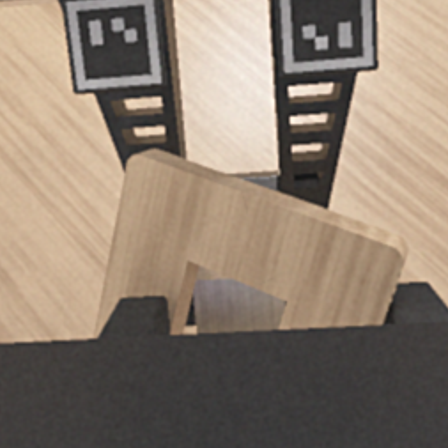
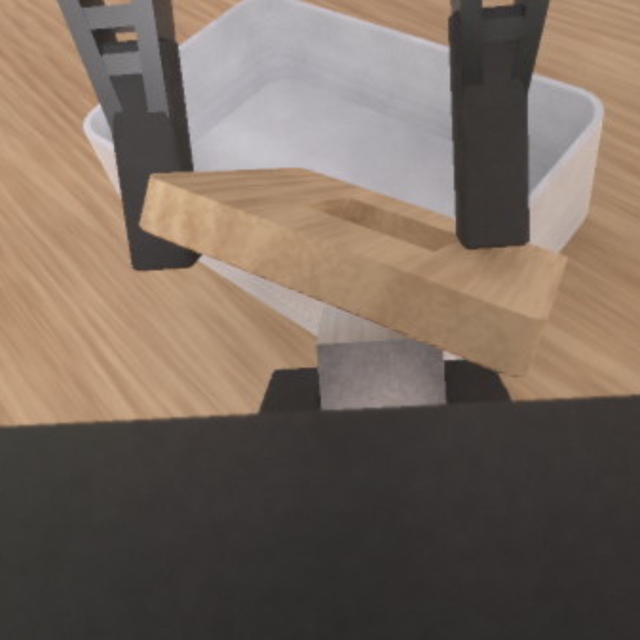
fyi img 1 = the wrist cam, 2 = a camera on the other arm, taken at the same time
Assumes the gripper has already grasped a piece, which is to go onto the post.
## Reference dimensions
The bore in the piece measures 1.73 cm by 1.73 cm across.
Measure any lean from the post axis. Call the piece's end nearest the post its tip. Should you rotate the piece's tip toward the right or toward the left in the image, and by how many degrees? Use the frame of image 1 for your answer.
Toward the left, 20°
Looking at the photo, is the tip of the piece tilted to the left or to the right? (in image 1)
To the right.
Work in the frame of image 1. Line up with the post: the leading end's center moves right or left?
Right
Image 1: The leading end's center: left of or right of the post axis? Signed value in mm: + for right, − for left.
-1
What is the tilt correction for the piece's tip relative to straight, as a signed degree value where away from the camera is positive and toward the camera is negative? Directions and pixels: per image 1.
+2°
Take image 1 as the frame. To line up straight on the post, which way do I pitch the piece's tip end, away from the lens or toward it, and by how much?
Away from the lens, 2°
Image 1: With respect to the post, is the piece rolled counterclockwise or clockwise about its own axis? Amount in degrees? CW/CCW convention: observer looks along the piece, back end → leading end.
19° clockwise
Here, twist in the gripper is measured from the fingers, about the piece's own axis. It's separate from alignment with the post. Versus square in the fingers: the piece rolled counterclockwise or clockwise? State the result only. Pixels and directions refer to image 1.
Clockwise
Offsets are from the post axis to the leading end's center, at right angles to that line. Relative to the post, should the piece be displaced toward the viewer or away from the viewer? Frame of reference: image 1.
Away from the viewer
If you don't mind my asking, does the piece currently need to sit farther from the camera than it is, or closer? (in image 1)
farther
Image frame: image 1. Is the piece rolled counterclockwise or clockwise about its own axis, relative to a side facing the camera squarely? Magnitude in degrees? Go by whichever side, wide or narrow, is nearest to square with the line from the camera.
25° counterclockwise
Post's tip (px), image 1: (240, 320)
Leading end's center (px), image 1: (237, 312)
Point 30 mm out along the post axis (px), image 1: (236, 409)
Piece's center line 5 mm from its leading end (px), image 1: (226, 324)
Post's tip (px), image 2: (377, 321)
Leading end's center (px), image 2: (373, 265)
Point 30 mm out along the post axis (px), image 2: (363, 108)
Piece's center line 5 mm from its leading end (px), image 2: (384, 229)
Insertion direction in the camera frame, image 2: [0.08, 0.98, 0.21]
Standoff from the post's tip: 10 mm
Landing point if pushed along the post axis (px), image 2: (378, 334)
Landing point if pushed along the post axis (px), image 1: (238, 291)
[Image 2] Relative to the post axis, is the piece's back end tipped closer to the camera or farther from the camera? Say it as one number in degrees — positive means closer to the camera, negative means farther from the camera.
+1
